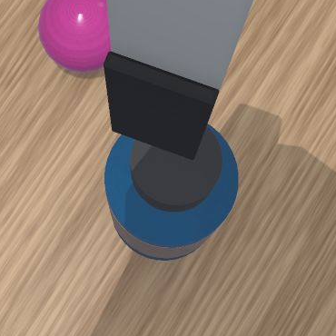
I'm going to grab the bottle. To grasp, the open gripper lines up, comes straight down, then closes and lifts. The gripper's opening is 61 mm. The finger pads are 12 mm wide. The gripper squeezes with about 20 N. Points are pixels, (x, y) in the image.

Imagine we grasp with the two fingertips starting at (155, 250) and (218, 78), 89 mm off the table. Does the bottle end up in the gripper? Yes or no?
Yes
